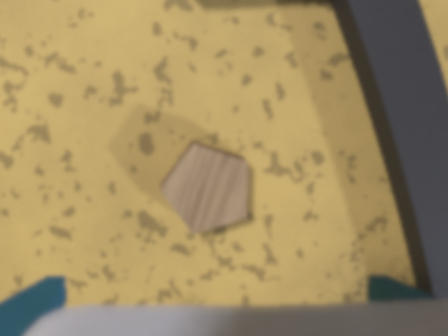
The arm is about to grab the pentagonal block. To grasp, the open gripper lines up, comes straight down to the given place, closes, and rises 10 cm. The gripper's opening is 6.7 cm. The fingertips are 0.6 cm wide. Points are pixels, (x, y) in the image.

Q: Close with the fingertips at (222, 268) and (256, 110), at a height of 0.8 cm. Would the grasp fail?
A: No.
